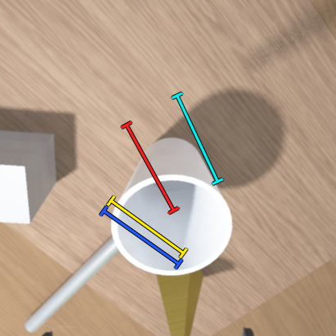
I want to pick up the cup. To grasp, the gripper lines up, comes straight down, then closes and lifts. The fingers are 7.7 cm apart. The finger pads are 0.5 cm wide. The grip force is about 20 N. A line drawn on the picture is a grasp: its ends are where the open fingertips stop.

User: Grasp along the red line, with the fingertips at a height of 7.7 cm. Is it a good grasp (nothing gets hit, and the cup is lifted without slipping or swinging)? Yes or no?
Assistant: Yes
